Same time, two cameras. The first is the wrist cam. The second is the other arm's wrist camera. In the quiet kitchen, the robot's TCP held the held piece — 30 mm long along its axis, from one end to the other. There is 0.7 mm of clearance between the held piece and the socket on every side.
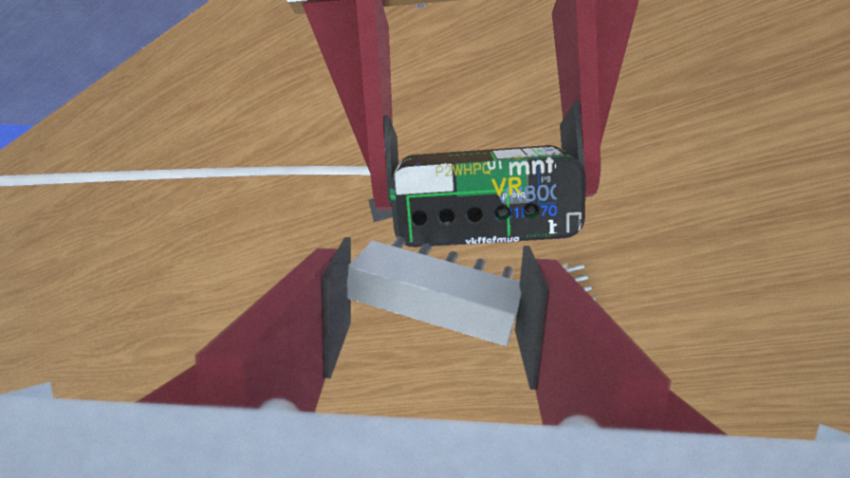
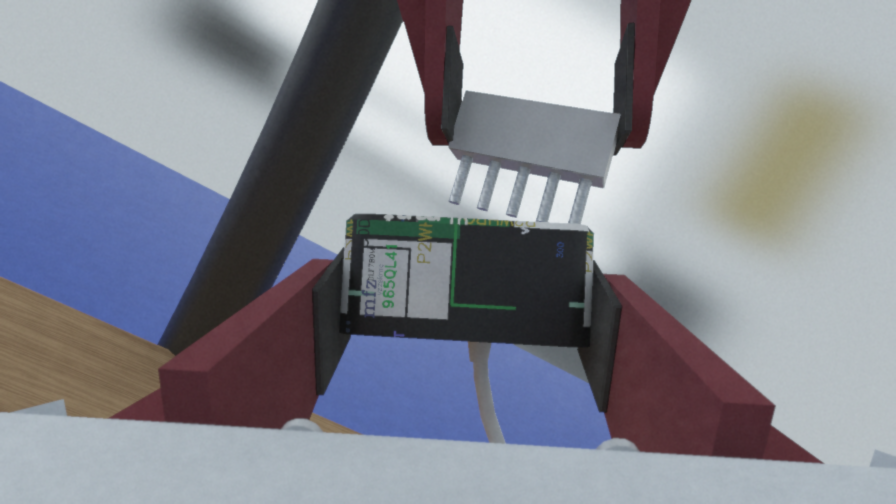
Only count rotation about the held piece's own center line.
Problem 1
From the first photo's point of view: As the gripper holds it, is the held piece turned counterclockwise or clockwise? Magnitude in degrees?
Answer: clockwise, 8 degrees
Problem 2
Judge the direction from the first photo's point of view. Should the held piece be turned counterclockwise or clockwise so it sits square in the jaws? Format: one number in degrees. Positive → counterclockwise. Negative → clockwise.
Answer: 8
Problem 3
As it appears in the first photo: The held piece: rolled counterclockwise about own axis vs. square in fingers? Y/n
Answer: no
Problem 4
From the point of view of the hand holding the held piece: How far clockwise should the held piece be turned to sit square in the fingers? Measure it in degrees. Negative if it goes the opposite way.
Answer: -8
